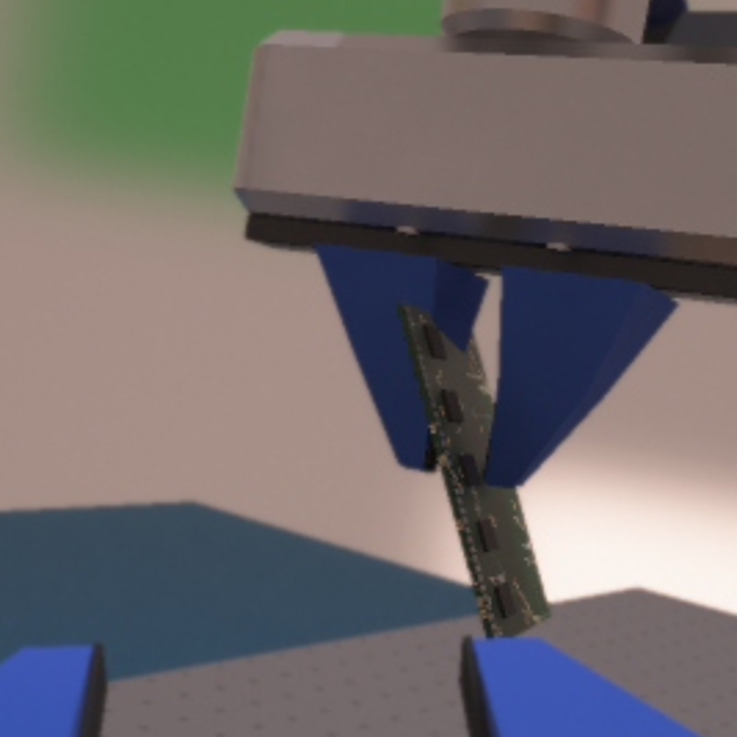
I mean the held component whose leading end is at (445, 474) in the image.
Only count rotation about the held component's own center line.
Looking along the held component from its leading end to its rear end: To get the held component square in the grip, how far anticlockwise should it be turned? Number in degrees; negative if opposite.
-26

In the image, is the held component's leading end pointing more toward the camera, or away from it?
toward
